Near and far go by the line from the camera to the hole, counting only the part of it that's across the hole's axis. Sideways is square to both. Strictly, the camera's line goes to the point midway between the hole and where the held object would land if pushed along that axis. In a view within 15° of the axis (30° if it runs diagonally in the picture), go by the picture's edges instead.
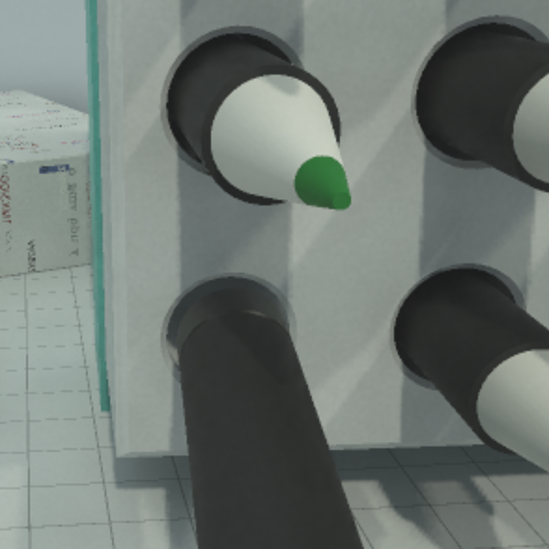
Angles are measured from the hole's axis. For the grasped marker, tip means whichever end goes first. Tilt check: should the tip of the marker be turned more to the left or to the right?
left

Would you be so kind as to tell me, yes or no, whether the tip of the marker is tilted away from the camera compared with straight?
No

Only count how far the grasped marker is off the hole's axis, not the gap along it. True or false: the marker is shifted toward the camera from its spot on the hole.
True
